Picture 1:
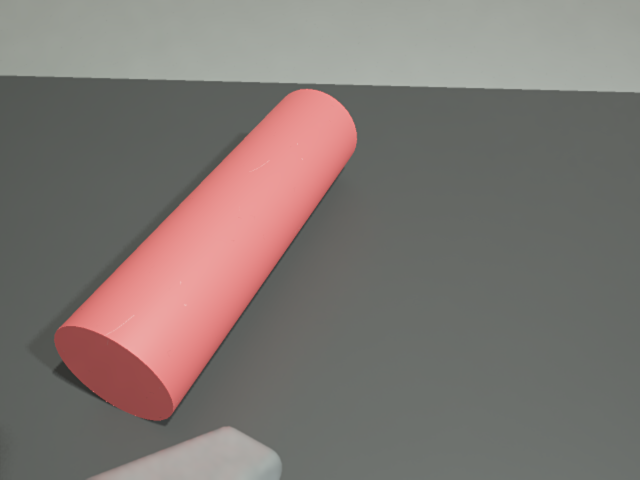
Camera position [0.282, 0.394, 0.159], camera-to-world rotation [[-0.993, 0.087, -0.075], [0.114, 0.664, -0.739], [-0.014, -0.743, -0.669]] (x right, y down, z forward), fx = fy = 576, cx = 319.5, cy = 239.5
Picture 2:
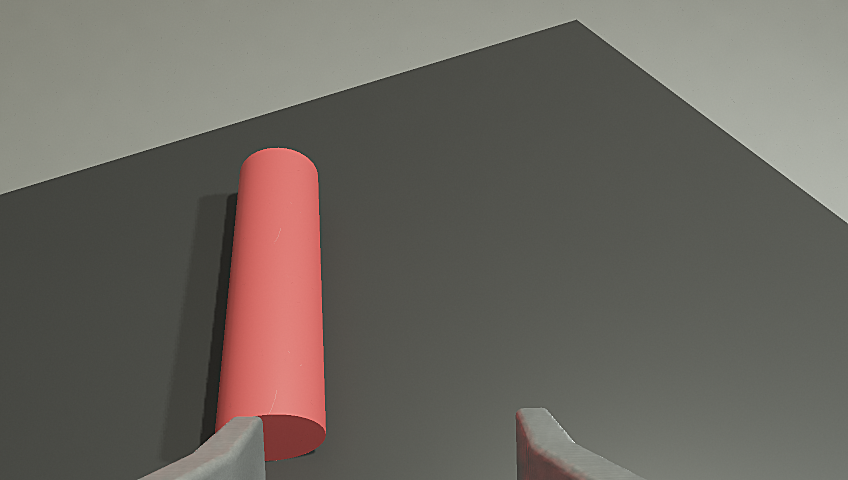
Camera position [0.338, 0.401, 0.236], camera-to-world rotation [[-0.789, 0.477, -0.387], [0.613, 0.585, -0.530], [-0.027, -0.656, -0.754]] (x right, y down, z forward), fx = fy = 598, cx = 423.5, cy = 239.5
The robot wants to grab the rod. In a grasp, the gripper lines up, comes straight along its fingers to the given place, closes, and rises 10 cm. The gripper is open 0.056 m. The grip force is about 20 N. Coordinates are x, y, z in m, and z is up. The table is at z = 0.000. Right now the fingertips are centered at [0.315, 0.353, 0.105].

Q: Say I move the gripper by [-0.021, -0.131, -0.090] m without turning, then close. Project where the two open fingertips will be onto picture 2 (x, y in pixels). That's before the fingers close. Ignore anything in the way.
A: [216, 283] and [336, 279]

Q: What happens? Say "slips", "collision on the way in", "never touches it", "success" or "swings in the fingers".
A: success
